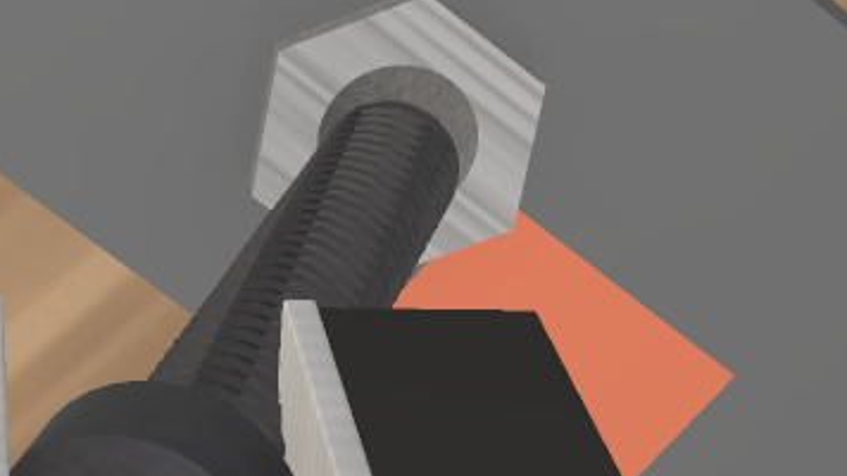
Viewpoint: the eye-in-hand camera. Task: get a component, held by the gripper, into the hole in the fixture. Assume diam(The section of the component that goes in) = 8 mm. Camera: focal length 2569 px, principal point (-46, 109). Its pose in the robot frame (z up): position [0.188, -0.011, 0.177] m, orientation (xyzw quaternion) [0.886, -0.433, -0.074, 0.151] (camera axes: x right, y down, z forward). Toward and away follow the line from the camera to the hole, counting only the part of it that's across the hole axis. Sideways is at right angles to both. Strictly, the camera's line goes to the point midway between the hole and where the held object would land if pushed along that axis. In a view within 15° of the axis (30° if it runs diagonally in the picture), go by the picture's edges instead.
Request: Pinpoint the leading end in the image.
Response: (393, 162)
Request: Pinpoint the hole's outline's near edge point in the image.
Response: (366, 72)
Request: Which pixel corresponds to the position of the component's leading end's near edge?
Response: (368, 101)
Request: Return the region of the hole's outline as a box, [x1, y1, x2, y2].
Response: [317, 65, 478, 216]
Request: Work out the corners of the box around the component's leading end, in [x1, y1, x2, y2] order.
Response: [327, 99, 460, 225]
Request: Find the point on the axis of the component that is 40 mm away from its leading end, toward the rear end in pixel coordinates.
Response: (198, 462)
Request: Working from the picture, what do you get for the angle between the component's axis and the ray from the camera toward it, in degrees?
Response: 23 degrees
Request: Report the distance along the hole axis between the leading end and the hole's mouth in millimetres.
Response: 3.4 mm
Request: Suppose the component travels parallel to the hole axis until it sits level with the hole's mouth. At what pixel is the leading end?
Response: (383, 141)
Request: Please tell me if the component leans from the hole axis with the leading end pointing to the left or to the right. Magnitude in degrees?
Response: Right, 19 degrees
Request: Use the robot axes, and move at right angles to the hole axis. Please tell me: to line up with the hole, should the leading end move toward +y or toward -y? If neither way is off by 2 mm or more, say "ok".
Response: ok
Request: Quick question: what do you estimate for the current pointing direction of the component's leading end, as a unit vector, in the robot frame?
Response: [0.22, -0.28, -0.93]
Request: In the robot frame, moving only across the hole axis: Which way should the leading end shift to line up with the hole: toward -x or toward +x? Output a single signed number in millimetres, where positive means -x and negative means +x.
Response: -0.5
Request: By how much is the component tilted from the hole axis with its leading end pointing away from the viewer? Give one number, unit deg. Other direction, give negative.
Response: +10
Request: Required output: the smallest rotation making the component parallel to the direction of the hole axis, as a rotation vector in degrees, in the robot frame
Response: [17, 13, 0]
